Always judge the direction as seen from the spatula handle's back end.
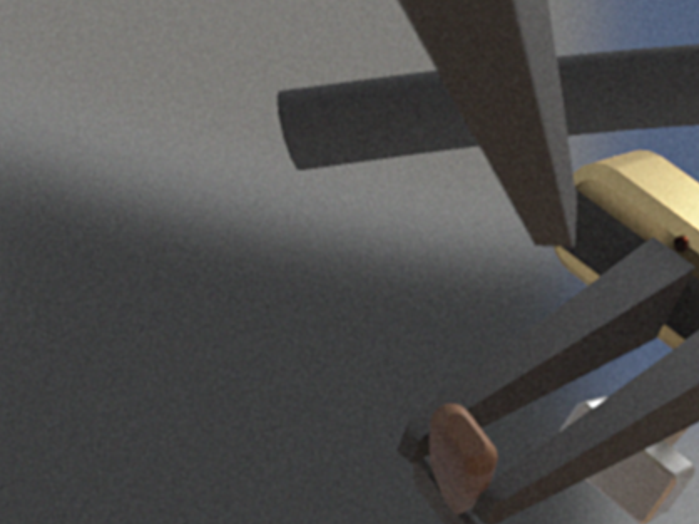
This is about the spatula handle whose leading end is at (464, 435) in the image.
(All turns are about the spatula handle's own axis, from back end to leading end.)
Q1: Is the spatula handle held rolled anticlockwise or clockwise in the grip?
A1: anticlockwise
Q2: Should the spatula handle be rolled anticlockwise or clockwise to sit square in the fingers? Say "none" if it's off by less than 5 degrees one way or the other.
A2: clockwise
